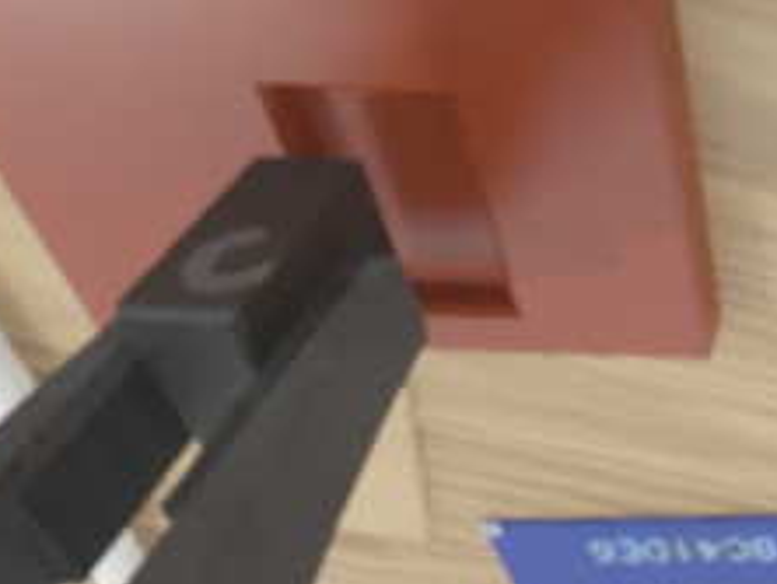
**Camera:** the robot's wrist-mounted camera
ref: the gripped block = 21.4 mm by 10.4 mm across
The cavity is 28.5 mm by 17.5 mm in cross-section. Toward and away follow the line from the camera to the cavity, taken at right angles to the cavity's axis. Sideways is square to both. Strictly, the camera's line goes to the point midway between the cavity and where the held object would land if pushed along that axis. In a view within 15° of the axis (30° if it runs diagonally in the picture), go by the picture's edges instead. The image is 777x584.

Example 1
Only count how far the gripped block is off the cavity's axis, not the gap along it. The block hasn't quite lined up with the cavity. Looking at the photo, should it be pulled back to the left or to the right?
It should be pulled back to the right.
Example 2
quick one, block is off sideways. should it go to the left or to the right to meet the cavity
to the right
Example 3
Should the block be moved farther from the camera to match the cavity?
No
